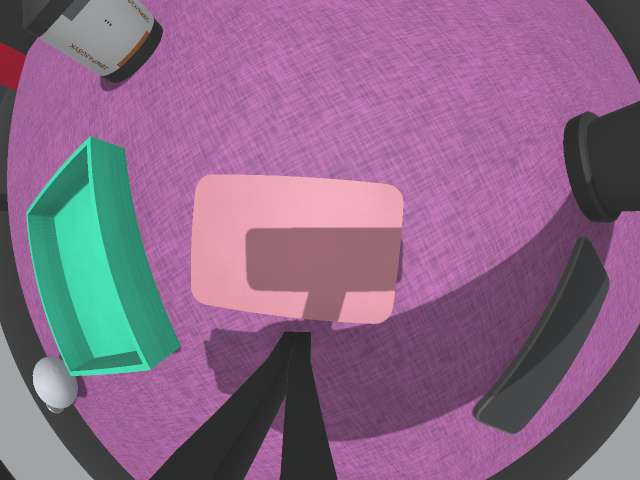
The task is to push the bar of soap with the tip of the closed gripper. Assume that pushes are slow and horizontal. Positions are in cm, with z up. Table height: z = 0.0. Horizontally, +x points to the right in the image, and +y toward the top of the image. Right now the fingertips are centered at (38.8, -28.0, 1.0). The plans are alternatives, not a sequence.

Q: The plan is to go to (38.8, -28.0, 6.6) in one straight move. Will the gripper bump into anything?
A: No.

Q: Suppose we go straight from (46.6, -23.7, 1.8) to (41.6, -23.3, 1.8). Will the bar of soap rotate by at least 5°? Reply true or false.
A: false

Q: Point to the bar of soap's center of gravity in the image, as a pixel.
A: (293, 246)

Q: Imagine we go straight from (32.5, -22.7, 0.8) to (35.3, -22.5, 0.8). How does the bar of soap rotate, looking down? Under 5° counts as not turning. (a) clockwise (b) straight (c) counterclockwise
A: b
